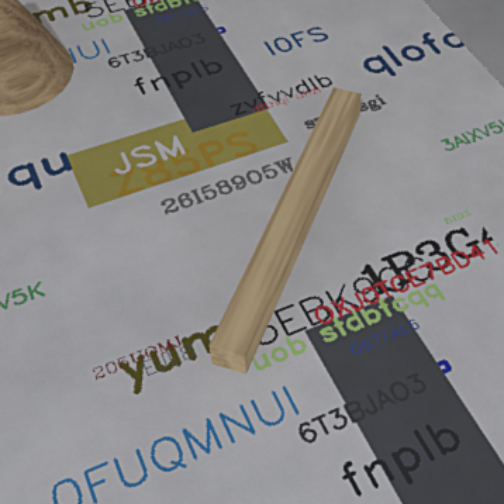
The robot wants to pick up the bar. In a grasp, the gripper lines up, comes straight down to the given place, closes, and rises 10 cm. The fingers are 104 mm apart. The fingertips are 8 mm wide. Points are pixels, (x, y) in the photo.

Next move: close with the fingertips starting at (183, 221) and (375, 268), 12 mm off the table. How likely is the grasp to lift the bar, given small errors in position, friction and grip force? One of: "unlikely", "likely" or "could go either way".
likely
